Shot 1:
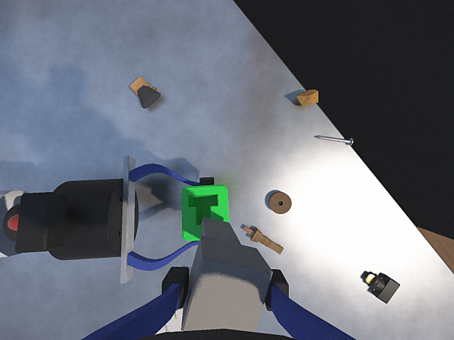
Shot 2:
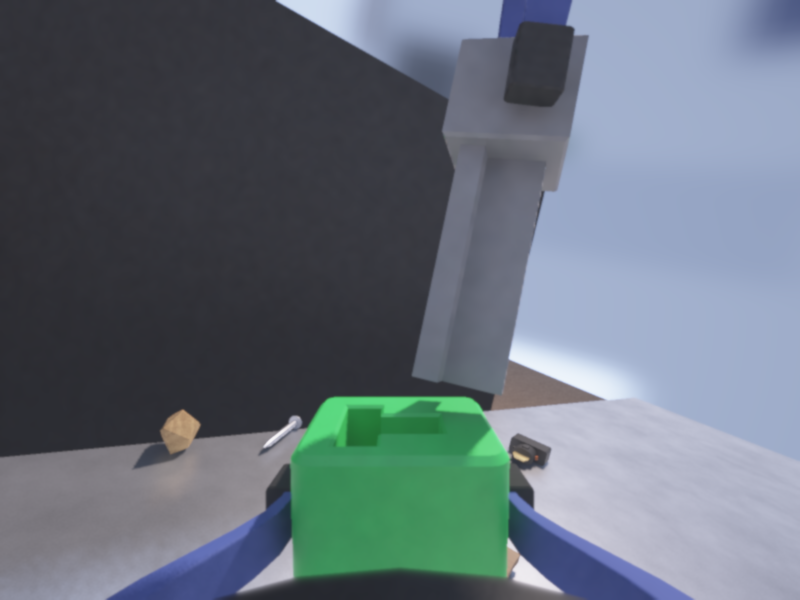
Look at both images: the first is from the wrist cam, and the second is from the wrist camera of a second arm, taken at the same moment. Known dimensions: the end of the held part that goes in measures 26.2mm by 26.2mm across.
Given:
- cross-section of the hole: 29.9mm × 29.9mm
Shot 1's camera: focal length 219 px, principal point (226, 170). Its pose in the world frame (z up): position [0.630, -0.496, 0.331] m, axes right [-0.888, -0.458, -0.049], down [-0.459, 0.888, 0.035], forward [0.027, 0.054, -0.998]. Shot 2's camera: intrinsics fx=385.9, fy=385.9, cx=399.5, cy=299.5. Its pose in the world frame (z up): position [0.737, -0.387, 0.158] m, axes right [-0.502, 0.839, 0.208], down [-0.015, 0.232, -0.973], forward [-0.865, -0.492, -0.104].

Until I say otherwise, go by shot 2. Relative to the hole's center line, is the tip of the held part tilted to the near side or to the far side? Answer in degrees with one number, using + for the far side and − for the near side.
-9
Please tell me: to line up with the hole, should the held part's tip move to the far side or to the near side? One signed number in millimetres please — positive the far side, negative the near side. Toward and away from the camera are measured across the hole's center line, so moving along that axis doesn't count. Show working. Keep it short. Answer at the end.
Tip at (460, 383), hole at (391, 422)
Gap along the axis ≈ 9.0 mm
Pushed straight in, it lands at (460, 411)
Its miss has a component of 13.4 px to the far side
Scale that way ≈ 1.19 px/mm
Offset = 13.4 / 1.19 = 11.3 mm
=> -11.3
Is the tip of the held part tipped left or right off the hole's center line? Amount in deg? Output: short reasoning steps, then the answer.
Tip at (460, 383)
50 mm back along its center line: (490, 234)
If it were straight, that would be at (462, 226)
The difference has a component of 31.4 px right
At about 3.14 px/mm, that's 31.4 / 3.14 = 10.0 mm
Its tail end leans asin(10.0 / 50) = 12° that way, so its tip points left
=> left, 12°
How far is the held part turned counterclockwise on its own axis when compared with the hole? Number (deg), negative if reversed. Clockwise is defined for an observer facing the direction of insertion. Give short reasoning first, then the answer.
Across its tip, its midline runs from (422, 374) to (502, 394)
Matched to the hole, that would run from (421, 375) to (500, 392)
So it's rolled about 18° clockwise
=> -18
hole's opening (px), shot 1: (203, 209)
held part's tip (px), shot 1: (212, 232)
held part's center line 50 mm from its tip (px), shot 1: (217, 253)
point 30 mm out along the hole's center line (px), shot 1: (198, 209)
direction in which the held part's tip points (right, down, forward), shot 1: [-0.13, -0.03, 0.99]
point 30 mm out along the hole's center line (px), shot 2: (390, 322)
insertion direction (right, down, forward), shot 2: [0.00, 1.00, 0.07]
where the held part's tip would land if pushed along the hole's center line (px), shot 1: (213, 231)
